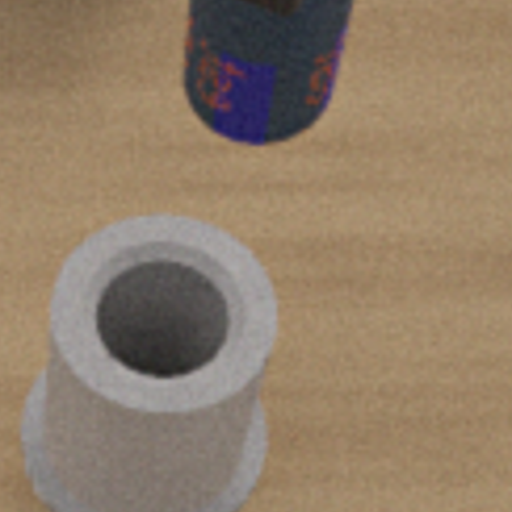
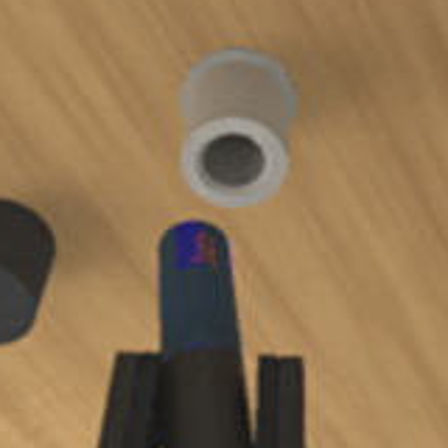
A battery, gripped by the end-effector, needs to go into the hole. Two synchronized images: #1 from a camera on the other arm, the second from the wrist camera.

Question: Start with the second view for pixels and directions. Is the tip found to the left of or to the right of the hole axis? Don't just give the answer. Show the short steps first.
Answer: Tip at (193, 247), hole at (233, 164)
Gap along the axis ≈ 26.4 mm
Pushed straight in, it lands at (204, 151)
Its miss has a component of 29.8 px to the left
Scale that way ≈ 5.82 px/mm
Offset = 29.8 / 5.82 = 5.1 mm
Answer: Left
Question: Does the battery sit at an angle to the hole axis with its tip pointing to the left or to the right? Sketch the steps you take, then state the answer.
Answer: Tip at (193, 247)
30 mm back along its center line: (204, 399)
If it were straight, that would be at (174, 400)
The difference has a component of 30.2 px to the right
At about 8.35 px/mm, that's 30.2 / 8.35 = 3.6 mm
Its tail end leans asin(3.6 / 30) = 7° that way, so its tip points to the left
Answer: Left
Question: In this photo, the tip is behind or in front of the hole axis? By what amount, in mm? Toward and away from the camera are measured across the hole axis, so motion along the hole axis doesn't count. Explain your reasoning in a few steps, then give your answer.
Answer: The second view: tip at (193, 247), hole at (233, 164)
The first view: tip at (258, 79), hole at (163, 311)
Let g be the gap along the axis, d the offset away from the second view's camera, and s the offset to the right in the second view
s ≈ -5.1 mm
In the second view it looks 12.5 mm out along the axis: 0.54 g + 0.84 d + 0.03 s = 12.5
In the first view it looks 3.8 mm across the axis (right is positive): -0.92 d - 0.39 s = 3.8
Solving: g = 26.5 mm, d = -2.0 mm
Answer: 2.0 mm in front
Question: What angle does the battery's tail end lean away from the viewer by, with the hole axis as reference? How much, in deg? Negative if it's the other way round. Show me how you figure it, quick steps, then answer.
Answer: Tip at (193, 247)
30 mm back along its center line: (204, 399)
If it were straight, that would be at (174, 400)
The difference has a component of 2.5 px toward the viewer
At about 5.47 px/mm, that's 2.5 / 5.47 = 0.5 mm
Its tail end leans asin(0.5 / 30) = 1° that way, so its tip points away from the viewer
Answer: -1
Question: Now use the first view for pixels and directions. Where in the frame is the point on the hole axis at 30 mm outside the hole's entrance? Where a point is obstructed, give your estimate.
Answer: (201, 87)
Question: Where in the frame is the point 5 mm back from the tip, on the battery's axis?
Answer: (264, 41)
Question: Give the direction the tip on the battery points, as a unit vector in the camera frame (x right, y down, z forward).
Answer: [0.06, 0.23, 0.97]
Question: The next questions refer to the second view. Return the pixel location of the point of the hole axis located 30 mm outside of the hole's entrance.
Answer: (225, 276)
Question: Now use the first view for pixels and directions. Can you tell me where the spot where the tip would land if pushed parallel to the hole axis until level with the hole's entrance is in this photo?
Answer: (216, 277)
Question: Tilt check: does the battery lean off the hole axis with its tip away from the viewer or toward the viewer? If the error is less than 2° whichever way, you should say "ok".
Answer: Away
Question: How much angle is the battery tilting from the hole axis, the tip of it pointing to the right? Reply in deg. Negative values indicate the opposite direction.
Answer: 2
